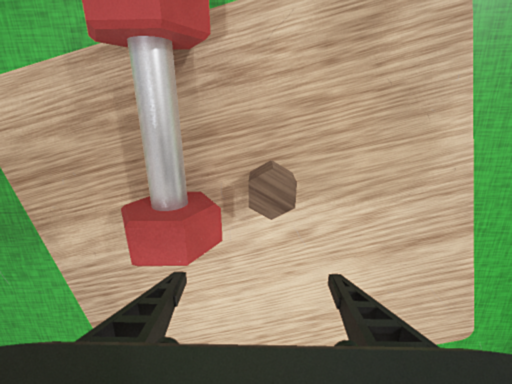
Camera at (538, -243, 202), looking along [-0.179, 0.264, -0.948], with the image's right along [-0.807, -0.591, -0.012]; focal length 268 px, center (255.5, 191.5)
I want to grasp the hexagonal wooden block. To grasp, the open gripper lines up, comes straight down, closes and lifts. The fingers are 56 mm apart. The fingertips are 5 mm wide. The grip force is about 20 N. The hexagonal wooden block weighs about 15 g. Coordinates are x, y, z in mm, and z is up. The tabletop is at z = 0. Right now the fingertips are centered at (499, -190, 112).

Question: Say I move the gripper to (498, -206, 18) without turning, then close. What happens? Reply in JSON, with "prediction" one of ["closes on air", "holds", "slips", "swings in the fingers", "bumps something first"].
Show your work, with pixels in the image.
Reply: Open fingertips: (234, 180) and (312, 181)
Their height above the table: 18 mm
Way in: clear.
The fingers overlap it by 10 mm from their tips.
Width at the pads: 32 mm
Once gripped, the pads press on it head-on.
Weight: about 15 g
Center of mass: (271, 189), 8 mm horizontally from the middle of where it's gripped
The pads can hold that.
Answer: {"prediction": "holds"}

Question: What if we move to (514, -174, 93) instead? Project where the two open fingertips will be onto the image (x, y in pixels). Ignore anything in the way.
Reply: (153, 257) and (272, 259)

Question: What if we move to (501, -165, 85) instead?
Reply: (172, 275) and (280, 277)

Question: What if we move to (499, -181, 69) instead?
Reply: (198, 239) and (298, 241)

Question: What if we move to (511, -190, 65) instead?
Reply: (189, 212) and (290, 214)

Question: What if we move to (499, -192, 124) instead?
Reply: (180, 294) and (339, 297)

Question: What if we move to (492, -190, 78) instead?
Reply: (214, 242) and (321, 244)

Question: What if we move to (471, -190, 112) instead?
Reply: (244, 311) and (379, 313)

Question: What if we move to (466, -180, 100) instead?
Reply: (241, 309) and (360, 311)
